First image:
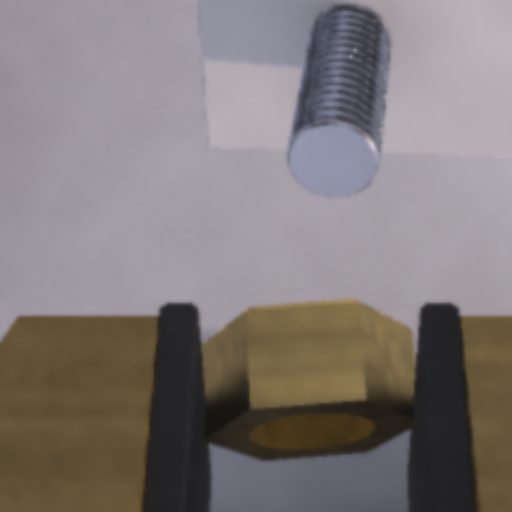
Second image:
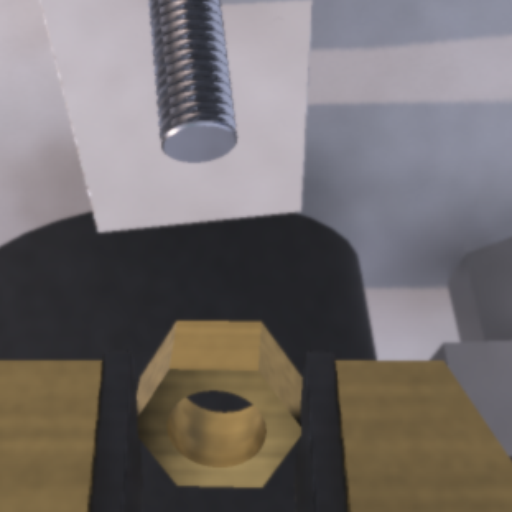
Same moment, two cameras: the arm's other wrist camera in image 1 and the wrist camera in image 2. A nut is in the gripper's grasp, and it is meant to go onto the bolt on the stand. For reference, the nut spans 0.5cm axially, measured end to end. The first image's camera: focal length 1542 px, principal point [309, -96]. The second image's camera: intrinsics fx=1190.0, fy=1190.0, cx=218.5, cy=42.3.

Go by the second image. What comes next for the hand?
Tilt the nut's tail end 7.8 deg to the right and 30.6 deg further from the camera, pivoting on its leading end. Move the nut 1.5 mm nearer to the camera. Then slide it straight on.
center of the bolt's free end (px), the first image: [332, 161]
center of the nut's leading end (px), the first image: [305, 332]
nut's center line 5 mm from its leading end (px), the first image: [312, 430]
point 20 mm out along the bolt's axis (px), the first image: [299, 390]
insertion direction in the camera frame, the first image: [0.10, -0.44, 0.89]
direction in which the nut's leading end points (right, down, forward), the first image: [-0.07, -0.83, 0.56]
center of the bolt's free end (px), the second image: [199, 144]
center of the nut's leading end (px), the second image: [222, 376]
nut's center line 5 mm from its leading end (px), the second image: [216, 428]
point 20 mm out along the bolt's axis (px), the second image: [226, 407]
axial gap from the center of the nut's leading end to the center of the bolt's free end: 17.4 mm
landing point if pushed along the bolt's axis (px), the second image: [199, 154]
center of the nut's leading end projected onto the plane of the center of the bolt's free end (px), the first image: [333, 141]

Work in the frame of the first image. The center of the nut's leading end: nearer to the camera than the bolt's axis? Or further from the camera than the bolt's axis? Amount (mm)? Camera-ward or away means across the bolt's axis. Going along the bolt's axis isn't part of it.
nearer, 1.5 mm
